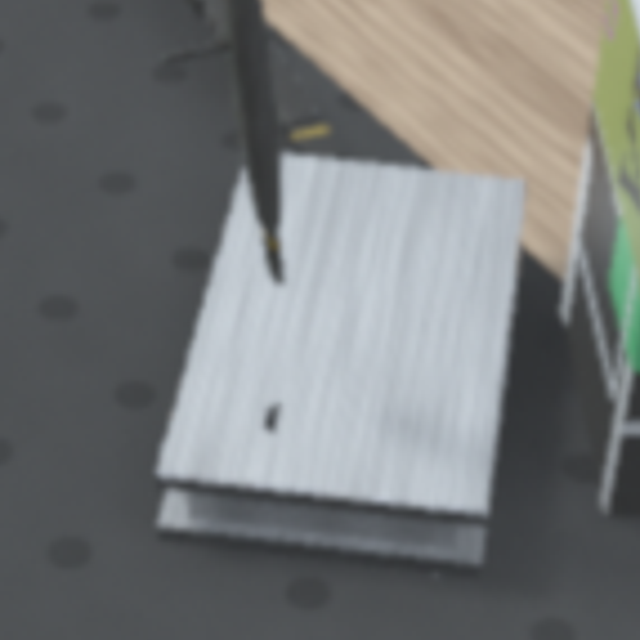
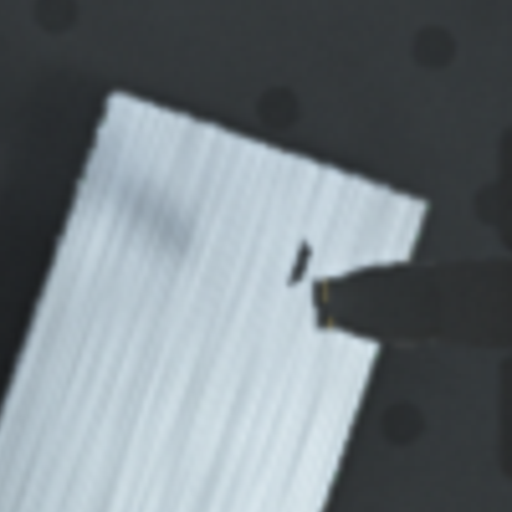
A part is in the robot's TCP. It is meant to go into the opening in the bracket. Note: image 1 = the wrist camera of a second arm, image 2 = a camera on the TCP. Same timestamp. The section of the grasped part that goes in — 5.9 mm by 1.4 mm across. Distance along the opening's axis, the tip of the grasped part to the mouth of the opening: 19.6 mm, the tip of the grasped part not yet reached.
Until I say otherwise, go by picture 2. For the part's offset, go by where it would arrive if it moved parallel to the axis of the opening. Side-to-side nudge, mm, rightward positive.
1.1 mm
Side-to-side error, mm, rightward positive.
-1.1 mm
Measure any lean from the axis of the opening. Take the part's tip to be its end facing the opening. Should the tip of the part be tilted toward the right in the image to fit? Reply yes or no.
yes
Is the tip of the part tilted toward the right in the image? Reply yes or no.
no
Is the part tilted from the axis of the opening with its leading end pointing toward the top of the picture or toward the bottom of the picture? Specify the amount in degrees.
1° down
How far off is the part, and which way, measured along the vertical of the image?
4.6 mm toward the bottom
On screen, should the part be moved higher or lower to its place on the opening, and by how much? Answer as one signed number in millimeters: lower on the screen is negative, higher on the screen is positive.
+4.6 mm
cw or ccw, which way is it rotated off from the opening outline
ccw
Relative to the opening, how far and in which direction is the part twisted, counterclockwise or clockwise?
It's twisted 23° counterclockwise.
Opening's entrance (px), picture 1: (271,417)
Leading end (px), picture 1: (274,275)
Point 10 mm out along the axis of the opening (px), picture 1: (272,358)
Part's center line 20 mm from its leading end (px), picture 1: (259,143)
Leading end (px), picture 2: (318,303)
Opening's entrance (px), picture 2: (301,263)
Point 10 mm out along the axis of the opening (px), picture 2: (314,263)
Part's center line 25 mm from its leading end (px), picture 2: (383,303)
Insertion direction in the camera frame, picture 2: [-0.11, -0.03, 0.99]
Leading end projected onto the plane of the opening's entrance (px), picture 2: (293,300)
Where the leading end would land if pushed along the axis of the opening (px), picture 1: (273,393)
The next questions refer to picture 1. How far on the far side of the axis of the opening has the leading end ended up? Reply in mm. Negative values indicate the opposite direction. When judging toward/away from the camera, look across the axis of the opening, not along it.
4.7
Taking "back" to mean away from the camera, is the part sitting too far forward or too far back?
too far back
